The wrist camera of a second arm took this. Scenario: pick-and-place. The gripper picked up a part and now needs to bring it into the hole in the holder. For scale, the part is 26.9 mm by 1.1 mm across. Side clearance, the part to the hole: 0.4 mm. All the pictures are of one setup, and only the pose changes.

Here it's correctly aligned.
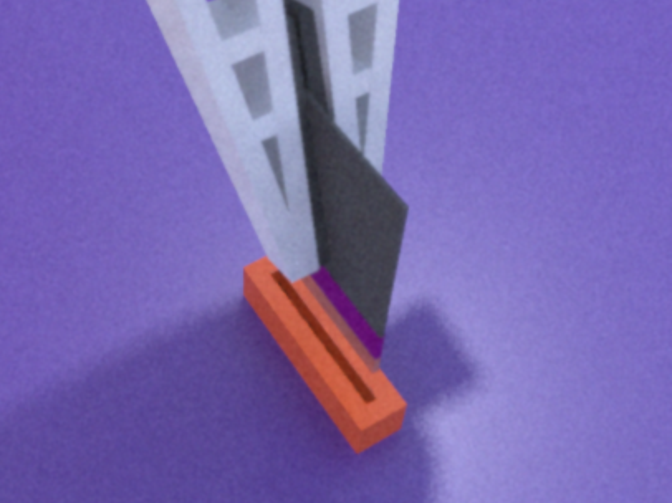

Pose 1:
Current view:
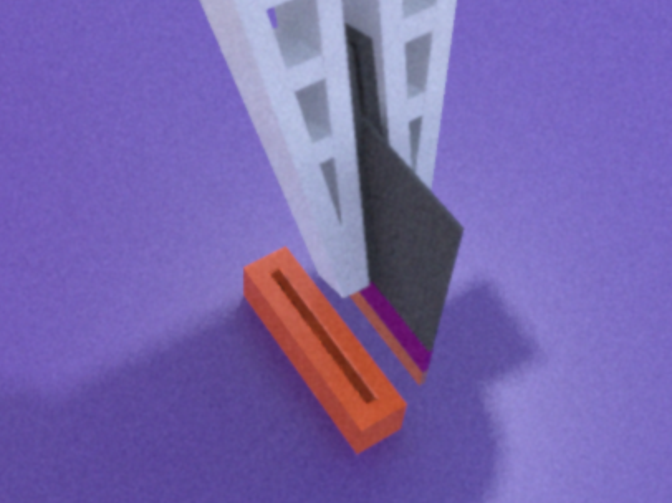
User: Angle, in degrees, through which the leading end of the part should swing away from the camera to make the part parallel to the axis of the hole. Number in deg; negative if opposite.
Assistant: 0
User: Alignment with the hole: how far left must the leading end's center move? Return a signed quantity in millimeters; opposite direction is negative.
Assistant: 7
